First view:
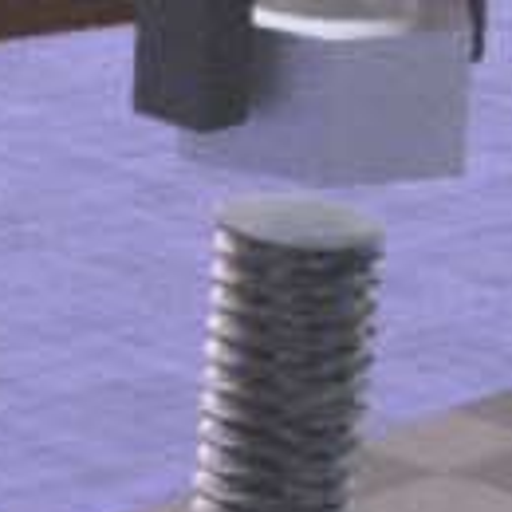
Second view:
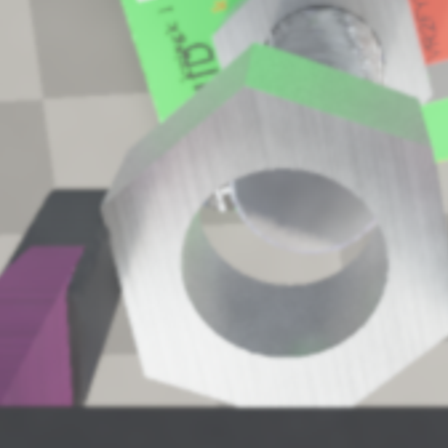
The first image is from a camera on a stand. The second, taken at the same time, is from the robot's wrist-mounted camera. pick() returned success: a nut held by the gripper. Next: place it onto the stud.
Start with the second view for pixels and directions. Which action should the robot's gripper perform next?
Shift the nut 2.5 mm right. Then slide it straight on.
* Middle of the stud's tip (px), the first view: (301, 214)
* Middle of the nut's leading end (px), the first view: (319, 146)
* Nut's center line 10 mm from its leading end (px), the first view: (322, 74)
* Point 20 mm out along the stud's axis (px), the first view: (314, 72)
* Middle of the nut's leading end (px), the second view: (288, 201)
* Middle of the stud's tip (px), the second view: (309, 178)
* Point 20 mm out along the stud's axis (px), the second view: (303, 232)
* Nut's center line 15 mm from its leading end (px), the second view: (285, 247)
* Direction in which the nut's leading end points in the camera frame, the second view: [0.02, -0.33, 0.94]
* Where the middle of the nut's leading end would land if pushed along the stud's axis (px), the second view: (291, 178)
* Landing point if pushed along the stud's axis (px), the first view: (313, 211)
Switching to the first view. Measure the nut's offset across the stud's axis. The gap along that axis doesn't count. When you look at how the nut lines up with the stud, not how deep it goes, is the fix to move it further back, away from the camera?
No
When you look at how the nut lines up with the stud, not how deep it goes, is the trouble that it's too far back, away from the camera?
Yes
